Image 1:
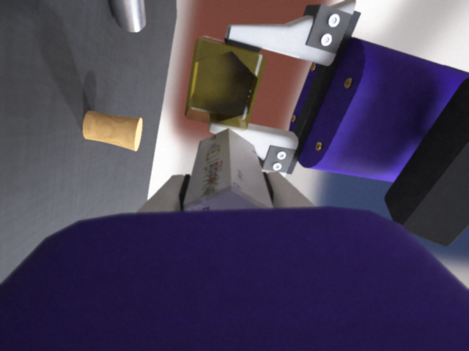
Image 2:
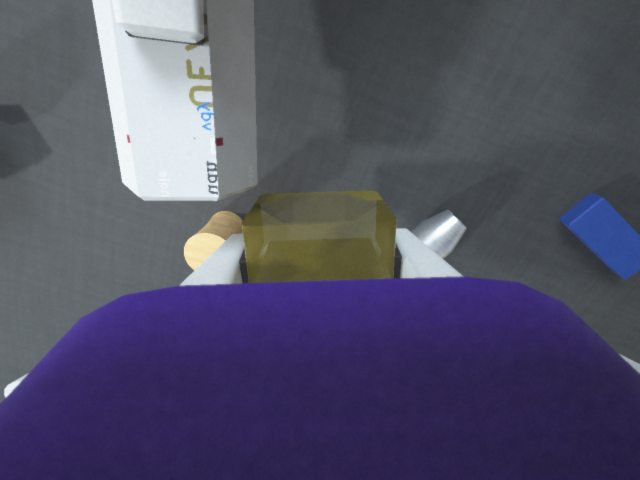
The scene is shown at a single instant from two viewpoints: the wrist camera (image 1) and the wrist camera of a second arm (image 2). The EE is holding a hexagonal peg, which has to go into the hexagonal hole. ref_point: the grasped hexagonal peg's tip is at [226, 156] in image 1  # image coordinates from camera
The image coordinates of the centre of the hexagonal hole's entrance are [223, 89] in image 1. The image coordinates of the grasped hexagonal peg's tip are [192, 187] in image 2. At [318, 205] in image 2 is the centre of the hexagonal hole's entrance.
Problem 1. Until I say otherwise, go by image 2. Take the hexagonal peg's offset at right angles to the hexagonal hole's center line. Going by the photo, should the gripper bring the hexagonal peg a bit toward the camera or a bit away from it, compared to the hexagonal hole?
A bit away from the camera, 2.9 mm.

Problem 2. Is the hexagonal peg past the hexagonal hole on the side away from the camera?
No

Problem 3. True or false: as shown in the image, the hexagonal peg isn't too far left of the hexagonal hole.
False

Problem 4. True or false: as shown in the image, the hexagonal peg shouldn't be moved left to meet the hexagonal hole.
True

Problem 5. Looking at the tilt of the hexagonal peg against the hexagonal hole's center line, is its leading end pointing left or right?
left

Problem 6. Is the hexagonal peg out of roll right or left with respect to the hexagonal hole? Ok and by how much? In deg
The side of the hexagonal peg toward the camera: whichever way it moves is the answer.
8° right

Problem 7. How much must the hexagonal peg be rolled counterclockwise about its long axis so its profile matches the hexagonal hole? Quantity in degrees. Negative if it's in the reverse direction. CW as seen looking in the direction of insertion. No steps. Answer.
-8
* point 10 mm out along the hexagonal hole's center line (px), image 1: [222, 94]
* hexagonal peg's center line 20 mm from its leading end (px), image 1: [226, 174]
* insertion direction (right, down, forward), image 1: [-0.02, -0.53, 0.85]
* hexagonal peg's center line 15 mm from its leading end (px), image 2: [186, 123]
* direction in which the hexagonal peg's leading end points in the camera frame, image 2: [-0.05, 0.93, 0.36]
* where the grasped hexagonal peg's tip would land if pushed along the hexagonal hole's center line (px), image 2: [197, 218]
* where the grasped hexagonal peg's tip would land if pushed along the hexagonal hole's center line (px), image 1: [226, 150]
